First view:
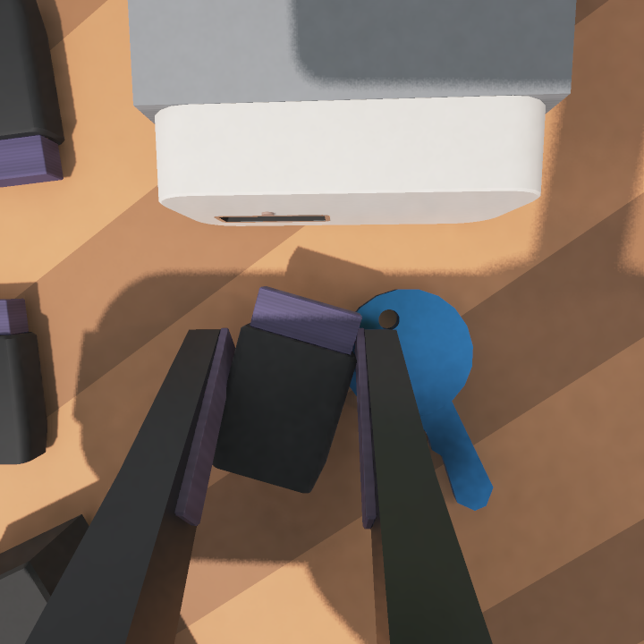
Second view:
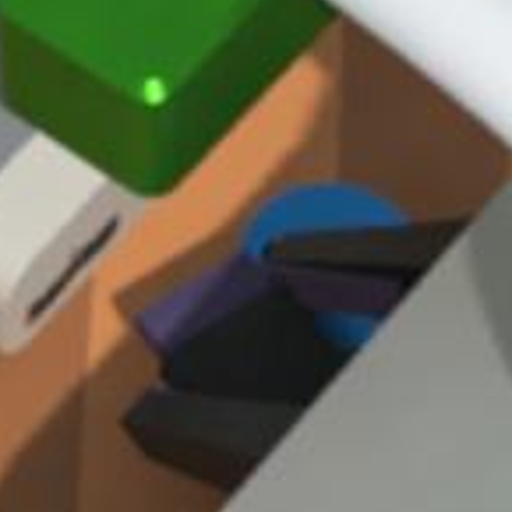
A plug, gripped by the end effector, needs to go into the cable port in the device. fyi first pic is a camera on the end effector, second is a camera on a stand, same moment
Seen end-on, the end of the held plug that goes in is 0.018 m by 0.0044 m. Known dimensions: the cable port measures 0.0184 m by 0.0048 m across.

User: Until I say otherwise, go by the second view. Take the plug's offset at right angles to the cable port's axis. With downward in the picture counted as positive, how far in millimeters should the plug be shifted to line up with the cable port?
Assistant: +7.5 mm

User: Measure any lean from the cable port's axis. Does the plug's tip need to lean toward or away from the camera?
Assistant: It needs to lean toward the camera.

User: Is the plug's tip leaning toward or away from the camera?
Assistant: It's leaning away from the camera.

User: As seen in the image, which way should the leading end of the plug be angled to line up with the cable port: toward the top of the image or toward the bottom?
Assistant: bottom

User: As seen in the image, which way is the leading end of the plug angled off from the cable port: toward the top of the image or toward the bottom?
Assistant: top

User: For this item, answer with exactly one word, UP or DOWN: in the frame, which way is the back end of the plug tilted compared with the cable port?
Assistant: DOWN
